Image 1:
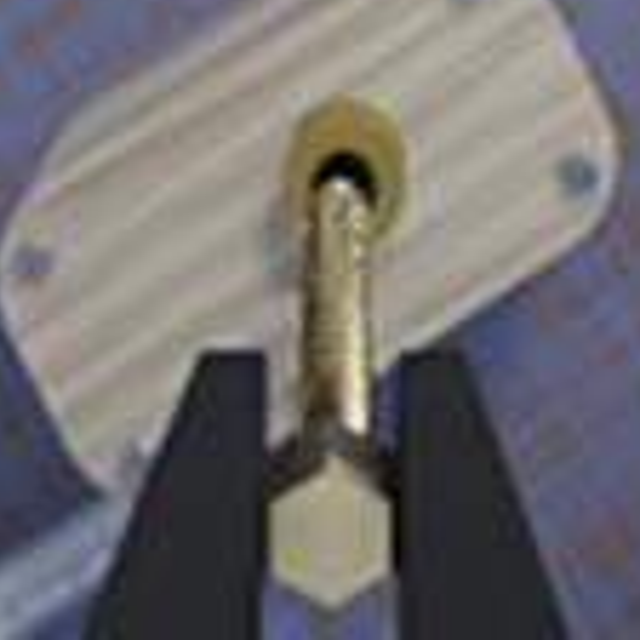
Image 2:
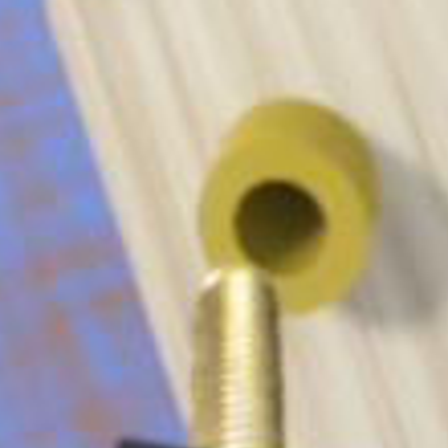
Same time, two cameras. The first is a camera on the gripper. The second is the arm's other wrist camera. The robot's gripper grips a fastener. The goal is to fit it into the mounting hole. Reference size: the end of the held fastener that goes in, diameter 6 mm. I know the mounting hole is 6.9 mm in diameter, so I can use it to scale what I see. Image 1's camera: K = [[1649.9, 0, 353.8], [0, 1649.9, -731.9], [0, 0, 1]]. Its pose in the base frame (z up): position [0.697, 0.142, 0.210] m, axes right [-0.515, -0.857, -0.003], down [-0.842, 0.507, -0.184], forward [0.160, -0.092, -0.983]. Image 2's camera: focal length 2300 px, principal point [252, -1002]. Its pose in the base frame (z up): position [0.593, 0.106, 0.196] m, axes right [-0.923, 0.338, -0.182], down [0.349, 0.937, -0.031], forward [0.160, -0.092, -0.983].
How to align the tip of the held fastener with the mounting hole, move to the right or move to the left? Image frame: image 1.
Right

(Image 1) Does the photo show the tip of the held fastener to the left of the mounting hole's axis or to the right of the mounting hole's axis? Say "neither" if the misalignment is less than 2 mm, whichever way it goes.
neither

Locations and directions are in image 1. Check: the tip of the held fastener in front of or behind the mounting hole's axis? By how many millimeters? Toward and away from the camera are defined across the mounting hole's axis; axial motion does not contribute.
In front, 1.0 mm

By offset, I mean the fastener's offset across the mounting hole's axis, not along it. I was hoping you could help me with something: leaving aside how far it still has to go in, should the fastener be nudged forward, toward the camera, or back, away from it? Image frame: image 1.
back

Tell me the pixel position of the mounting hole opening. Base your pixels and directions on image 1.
[344, 186]

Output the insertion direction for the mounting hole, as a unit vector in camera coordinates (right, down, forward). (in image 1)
[0.00, 0.18, 0.98]

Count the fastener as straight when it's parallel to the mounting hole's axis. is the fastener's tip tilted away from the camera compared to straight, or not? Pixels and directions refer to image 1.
no

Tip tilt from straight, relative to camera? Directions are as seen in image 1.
11° toward the camera.

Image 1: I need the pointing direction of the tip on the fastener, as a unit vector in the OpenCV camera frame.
[0.00, 0.00, 1.00]

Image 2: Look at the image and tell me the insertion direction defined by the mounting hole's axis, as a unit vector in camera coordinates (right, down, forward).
[0.18, 0.03, 0.98]

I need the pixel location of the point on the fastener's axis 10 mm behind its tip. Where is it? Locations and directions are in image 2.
[237, 398]

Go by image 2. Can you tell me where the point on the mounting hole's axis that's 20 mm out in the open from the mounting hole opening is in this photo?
[225, 387]

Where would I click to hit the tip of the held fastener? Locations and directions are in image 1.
[336, 213]

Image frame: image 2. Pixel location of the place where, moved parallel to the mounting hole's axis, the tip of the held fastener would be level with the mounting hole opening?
[265, 232]

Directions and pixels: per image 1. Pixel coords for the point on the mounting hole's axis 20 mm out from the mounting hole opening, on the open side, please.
[342, 270]

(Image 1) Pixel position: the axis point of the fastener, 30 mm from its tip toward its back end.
[331, 445]

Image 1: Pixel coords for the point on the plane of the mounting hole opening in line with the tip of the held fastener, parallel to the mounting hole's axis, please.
[337, 175]

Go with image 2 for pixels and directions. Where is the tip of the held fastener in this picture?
[238, 307]

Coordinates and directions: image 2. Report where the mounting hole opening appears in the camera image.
[280, 227]

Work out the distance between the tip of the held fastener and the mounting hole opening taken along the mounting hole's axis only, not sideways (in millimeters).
9.9 mm
